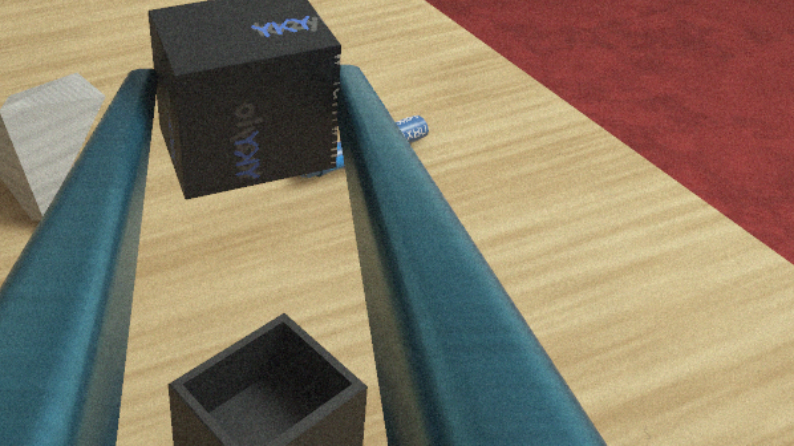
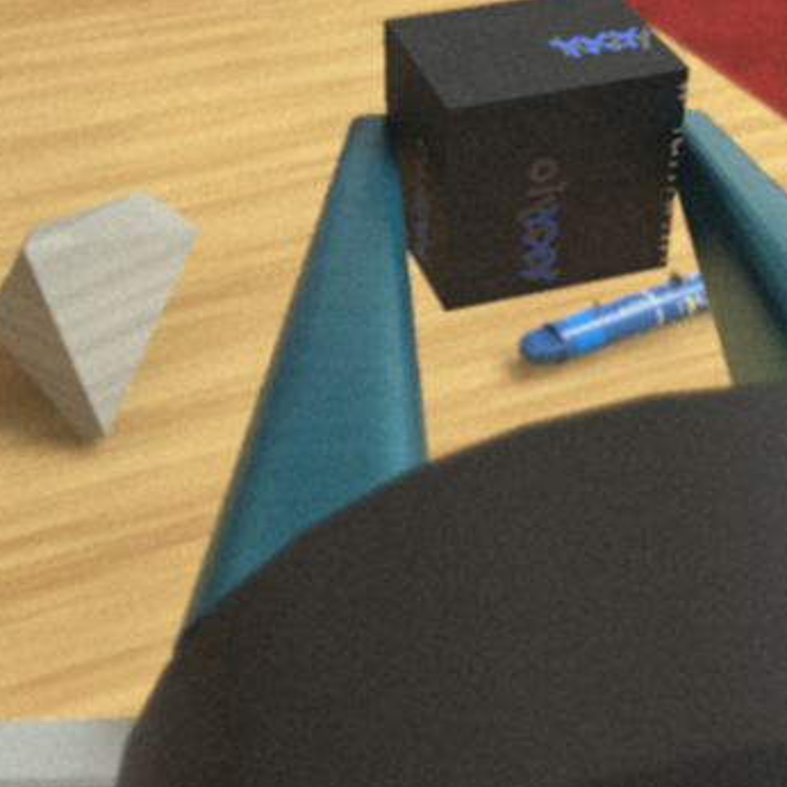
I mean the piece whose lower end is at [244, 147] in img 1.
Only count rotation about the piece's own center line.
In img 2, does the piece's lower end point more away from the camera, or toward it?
away
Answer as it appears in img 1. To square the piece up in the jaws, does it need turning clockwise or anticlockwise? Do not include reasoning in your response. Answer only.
clockwise
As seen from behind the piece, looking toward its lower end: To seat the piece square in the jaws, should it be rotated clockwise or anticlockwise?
clockwise
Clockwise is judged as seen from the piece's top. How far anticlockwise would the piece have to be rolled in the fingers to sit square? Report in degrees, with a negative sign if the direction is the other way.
-16
